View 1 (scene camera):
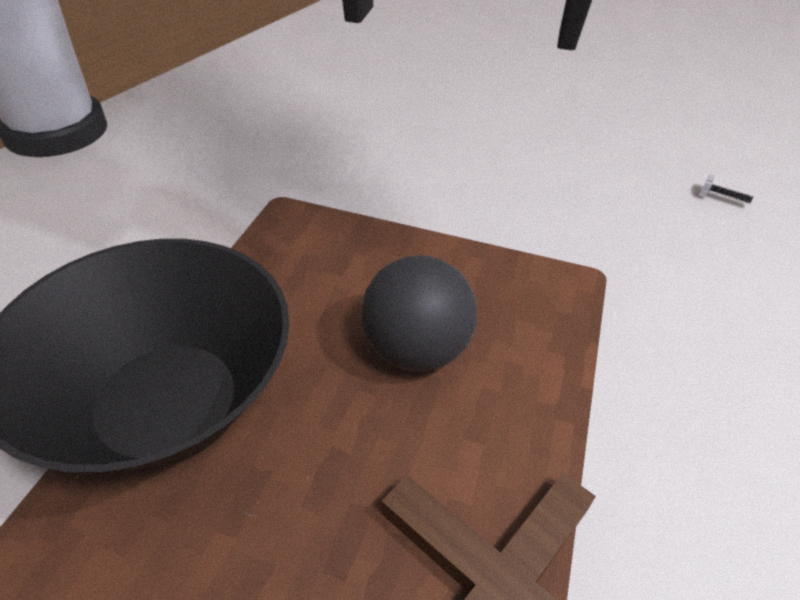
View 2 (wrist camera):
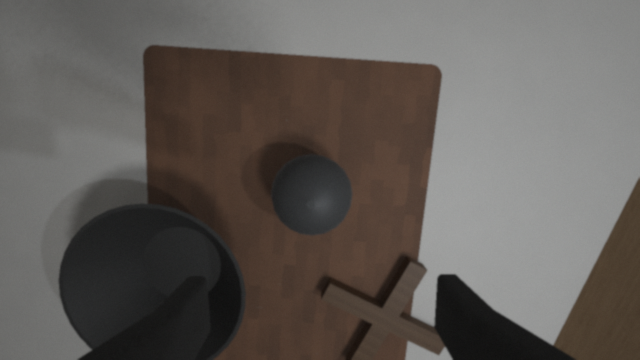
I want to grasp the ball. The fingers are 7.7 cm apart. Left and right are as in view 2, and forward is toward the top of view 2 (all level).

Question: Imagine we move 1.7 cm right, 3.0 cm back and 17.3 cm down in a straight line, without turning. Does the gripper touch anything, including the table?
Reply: Yes
